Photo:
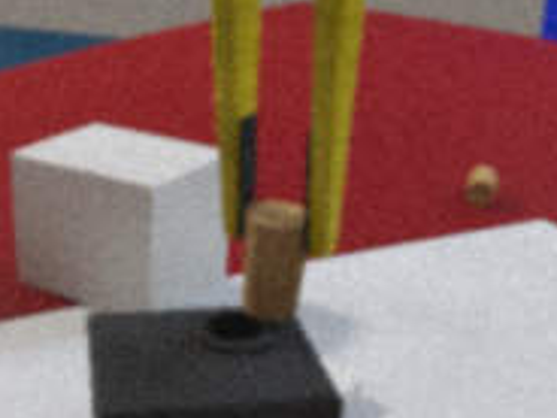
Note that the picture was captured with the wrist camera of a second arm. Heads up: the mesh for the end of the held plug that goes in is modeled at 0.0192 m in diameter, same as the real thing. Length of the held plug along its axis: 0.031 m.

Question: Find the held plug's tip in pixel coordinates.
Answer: [269, 306]
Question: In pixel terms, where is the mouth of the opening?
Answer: [235, 326]
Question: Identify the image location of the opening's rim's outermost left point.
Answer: [203, 324]
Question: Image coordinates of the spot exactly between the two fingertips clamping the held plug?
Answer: [277, 244]
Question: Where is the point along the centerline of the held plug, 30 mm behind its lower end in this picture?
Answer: [280, 219]
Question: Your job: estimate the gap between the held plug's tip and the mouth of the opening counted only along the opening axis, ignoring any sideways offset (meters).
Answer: 0.004 m
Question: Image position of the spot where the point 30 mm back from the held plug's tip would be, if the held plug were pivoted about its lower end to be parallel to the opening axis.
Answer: [275, 217]
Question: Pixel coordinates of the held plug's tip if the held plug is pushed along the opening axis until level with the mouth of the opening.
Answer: [269, 318]
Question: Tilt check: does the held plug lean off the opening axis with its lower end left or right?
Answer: left
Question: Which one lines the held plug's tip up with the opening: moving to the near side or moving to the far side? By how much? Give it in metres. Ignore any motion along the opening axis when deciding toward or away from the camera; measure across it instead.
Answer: near side, 0.006 m
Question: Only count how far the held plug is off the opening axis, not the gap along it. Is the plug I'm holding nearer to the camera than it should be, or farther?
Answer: It's farther than it should be.
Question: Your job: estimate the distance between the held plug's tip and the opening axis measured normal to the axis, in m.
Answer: 0.012 m
